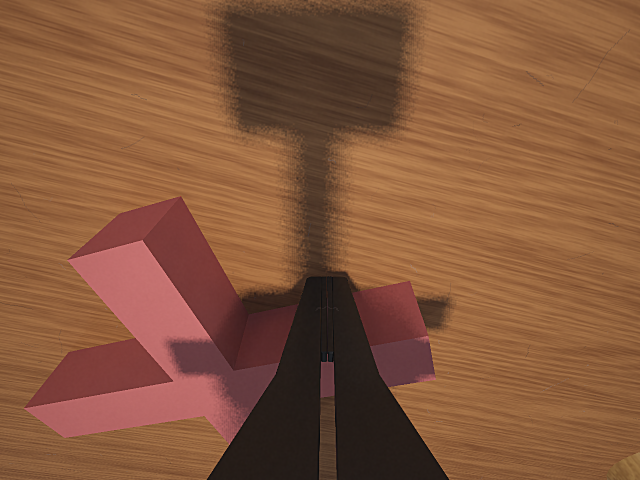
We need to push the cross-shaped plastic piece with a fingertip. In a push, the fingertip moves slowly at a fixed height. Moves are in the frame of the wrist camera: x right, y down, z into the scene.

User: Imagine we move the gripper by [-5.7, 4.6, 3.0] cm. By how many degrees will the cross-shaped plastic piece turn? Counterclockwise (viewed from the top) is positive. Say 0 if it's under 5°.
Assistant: 0

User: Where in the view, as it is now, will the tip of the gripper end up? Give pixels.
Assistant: [206, 367]

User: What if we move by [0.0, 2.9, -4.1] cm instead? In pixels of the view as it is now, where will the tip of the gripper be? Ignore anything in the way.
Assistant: [330, 410]
